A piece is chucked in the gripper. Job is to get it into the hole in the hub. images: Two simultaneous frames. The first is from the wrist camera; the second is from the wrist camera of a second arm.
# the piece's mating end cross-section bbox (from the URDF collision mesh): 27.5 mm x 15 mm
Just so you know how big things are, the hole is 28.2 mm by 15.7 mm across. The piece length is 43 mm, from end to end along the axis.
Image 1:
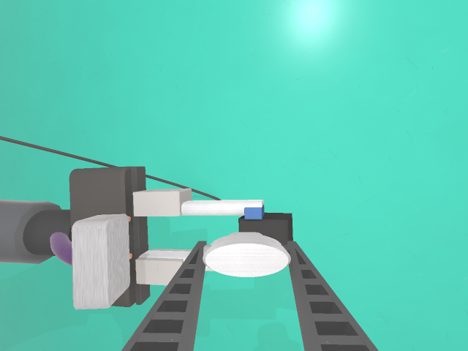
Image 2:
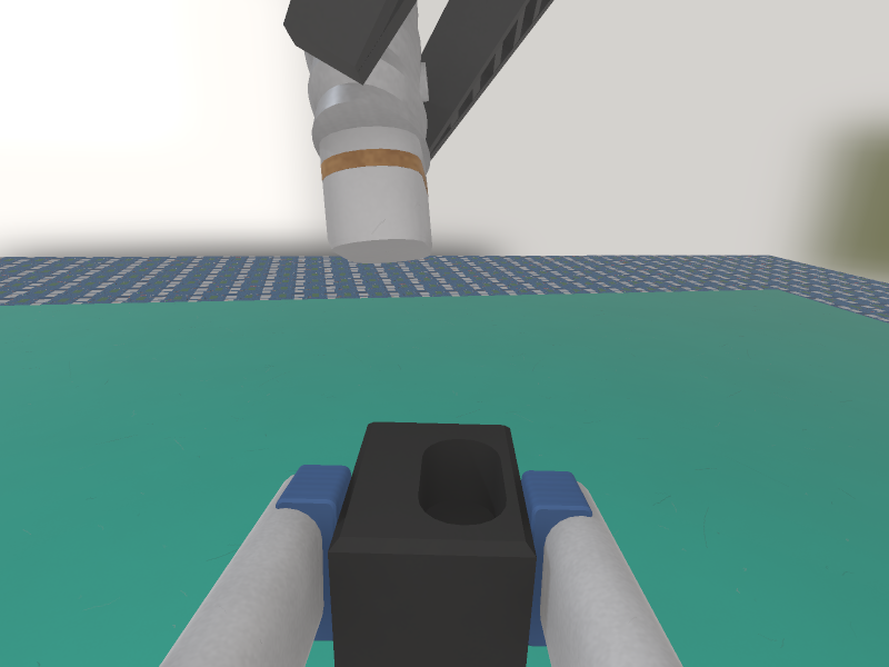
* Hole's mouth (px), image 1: [260, 245]
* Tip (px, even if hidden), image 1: [245, 243]
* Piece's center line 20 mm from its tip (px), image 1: [246, 250]
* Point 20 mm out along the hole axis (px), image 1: [254, 253]
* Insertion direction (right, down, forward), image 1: [0.33, -0.01, 0.94]
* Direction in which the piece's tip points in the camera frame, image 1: [0.03, 0.11, 0.99]
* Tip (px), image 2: [385, 252]
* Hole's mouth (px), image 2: [461, 476]
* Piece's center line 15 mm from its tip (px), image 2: [377, 160]
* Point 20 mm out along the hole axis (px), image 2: [465, 379]
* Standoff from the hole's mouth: 41.9 mm
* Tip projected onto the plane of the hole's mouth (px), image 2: [388, 473]
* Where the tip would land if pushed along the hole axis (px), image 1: [260, 228]

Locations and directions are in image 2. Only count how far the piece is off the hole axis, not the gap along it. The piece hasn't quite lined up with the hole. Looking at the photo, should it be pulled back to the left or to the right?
It should be pulled back to the right.

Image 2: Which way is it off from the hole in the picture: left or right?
Left

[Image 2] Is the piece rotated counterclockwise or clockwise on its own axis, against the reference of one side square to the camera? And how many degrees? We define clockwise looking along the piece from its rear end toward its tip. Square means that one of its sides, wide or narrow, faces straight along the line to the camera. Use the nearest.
8° clockwise

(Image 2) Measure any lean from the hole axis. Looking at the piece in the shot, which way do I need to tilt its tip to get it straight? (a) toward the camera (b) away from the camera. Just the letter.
b

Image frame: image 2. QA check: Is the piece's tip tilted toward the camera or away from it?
The tip is tilted 18° toward the camera.

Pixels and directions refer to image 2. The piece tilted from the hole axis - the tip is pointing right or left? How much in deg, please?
6° right

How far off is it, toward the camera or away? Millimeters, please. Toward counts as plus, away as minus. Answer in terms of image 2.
-0.9 mm

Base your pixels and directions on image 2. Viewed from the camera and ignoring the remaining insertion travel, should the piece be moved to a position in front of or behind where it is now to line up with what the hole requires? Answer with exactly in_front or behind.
in_front

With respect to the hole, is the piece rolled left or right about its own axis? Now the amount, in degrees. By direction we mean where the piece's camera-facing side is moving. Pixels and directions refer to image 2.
1° left
